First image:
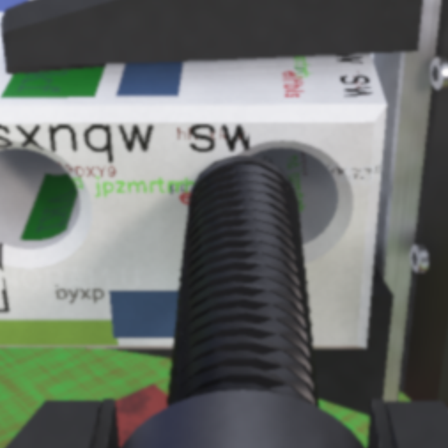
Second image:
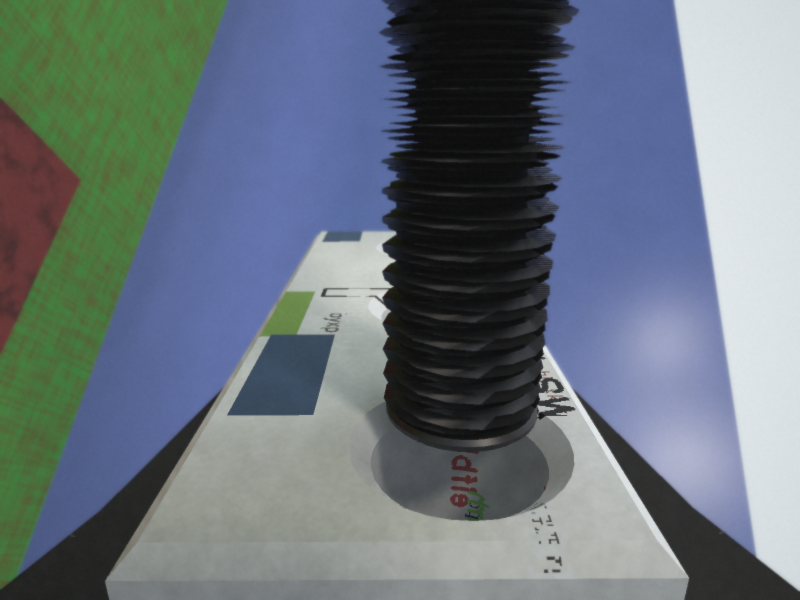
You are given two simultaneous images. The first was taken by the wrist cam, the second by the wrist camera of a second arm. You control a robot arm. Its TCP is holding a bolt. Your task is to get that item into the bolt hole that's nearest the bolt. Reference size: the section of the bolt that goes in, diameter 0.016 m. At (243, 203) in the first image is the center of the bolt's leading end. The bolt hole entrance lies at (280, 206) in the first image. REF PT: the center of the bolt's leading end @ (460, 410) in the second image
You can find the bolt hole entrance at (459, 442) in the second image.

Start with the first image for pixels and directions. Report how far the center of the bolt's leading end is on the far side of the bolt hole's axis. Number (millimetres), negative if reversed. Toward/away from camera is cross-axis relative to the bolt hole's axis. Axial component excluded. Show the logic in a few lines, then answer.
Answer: The first image: tip at (243, 203), bolt hole at (280, 206)
The second image: tip at (460, 410), bolt hole at (459, 442)
Let g be the gap along the axis, d the offset away from the first image's camera, and s the offset to the right in the first image
s ≈ -5.4 mm
In the first image it looks -0.9 mm out along the axis: 0.48 g + 0.88 d + 0.04 s = -0.9
In the second image it looks 3.2 mm out along the axis: 0.83 g - 0.1 d - 0.55 s = 3.2
Solving: g = 0.2 mm, d = -0.9 mm
Answer: -0.9

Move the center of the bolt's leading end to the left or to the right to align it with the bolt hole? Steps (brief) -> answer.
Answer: Tip at (243, 203), bolt hole at (280, 206)
Gap along the axis ≈ 0.2 mm
Pushed straight in, it lands at (243, 202)
Its miss has a component of 37.7 px to the left
Scale that way ≈ 7.0 px/mm
Offset = 37.7 / 7.0 = 5.4 mm
Answer: Right

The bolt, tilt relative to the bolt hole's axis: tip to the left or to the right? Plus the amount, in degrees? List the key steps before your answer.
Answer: Tip at (243, 203)
30 mm back along its center line: (243, 325)
If it were straight, that would be at (243, 325)
The difference has a component of 0.1 px to the right
At about 8.59 px/mm, that's 0.1 / 8.59 = 0.0 mm
Its back end leans asin(0.0 / 30) = 0° that way
Answer: 0°
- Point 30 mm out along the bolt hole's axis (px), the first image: (289, 329)
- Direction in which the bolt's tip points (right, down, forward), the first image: [0.02, -0.53, 0.85]
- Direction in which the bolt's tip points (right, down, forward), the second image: [0.00, 0.94, 0.34]
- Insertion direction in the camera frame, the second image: [0.00, 0.94, 0.34]
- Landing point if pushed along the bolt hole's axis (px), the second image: (460, 411)

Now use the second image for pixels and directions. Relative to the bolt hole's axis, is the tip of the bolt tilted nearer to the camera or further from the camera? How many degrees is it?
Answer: 0°
